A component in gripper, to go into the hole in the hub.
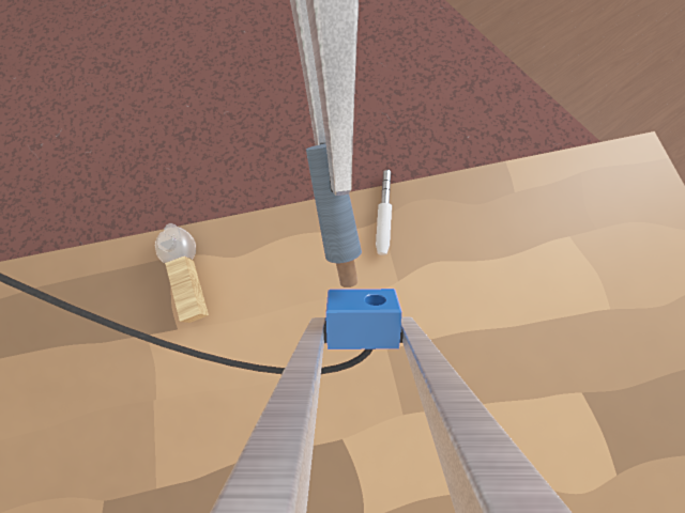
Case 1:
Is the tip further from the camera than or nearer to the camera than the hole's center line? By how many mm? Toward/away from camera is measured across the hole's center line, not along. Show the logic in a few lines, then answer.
Tip at (349, 282), hole at (375, 299)
Gap along the axis ≈ 6.5 mm
Pushed straight in, it lands at (349, 295)
Its miss has a component of 3.3 px further from the camera
Scale that way ≈ 1.19 px/mm
Offset = 3.3 / 1.19 = 2.8 mm
So: 2.8 mm further

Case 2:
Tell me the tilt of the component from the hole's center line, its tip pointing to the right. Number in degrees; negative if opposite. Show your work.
Tip at (349, 282)
50 mm back along its center line: (326, 169)
If it were straight, that would be at (348, 166)
The difference has a component of 21.4 px to the left
At about 2.67 px/mm, that's 21.4 / 2.67 = 8.0 mm
Its back end leans asin(8.0 / 50) = 9° that way, so its tip points to the right
So: 9

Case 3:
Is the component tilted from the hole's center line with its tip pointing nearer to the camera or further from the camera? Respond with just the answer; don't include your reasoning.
Further

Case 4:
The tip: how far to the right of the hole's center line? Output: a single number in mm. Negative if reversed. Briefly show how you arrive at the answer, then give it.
Tip at (349, 282), hole at (375, 299)
Gap along the axis ≈ 6.5 mm
Pushed straight in, it lands at (349, 295)
Its miss has a component of 25.8 px to the left
Scale that way ≈ 2.25 px/mm
Offset = 25.8 / 2.25 = 11.5 mm
So: -11.5
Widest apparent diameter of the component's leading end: 18 px
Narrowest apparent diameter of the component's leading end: 9 px
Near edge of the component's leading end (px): (348, 287)
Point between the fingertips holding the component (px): (334, 186)
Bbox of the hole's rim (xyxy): [364, 294, 385, 305]
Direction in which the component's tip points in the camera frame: [0.18, 0.88, 0.44]
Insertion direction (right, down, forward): [0.02, 0.91, 0.41]
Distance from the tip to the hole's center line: 11.8 mm
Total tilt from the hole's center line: 10°
